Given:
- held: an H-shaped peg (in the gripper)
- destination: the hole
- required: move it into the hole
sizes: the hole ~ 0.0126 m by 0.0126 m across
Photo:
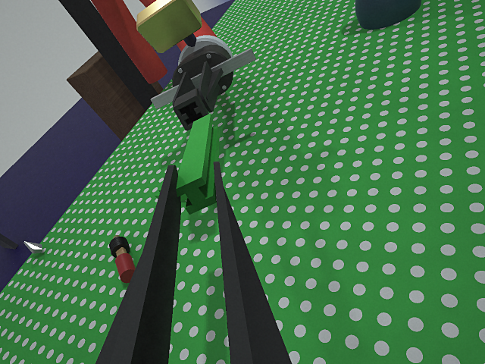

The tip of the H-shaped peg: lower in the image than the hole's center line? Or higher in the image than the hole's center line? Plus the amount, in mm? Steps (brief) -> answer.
Tip at [206, 126], hole at [191, 113]
Gap along the axis ≈ 43.0 mm
Pushed straight in, it lands at [205, 108]
Its miss has a component of 4.8 px toward the top of the picture
Scale that way ≈ 1.38 px/mm
Offset = 4.8 / 1.38 = 3.5 mm
Answer: higher, 3.5 mm
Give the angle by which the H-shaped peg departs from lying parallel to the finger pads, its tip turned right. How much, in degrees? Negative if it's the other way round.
4
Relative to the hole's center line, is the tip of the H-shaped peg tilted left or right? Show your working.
Tip at [206, 126]
50 mm back along its center line: [201, 157]
If it were straight, that would be at [208, 157]
The difference has a component of 6.9 px left
At about 2.15 px/mm, that's 6.9 / 2.15 = 3.2 mm
Its back end leans asin(3.2 / 50) = 4° that way, so its tip points right
Answer: right
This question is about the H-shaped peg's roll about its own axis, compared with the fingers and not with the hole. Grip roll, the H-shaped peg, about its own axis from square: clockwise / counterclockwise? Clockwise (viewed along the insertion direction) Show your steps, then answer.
Across its tip, its midline runs from [198, 130] to [215, 121]
Square in the fingers, that would run from [197, 126] to [216, 125]
So it's rolled about 24° counterclockwise
Answer: counterclockwise
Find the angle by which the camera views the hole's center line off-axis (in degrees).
15°
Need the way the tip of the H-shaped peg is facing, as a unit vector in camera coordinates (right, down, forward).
[-0.05, -0.45, 0.89]
